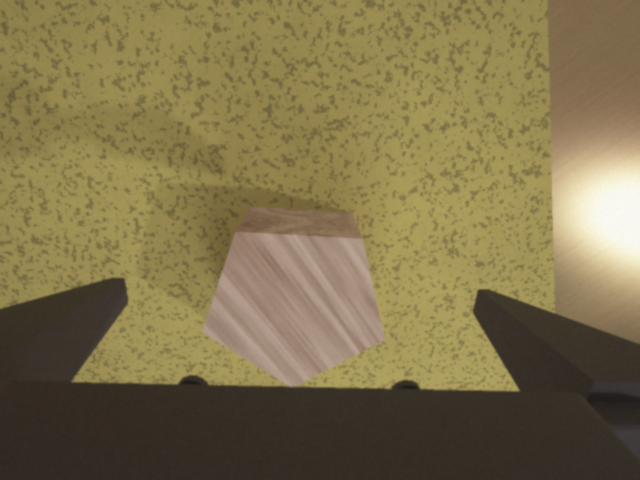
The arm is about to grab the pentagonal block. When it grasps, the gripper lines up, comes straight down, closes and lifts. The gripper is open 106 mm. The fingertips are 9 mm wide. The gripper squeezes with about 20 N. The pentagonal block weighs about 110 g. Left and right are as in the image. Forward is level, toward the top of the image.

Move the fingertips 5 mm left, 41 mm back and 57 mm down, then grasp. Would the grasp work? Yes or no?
Yes
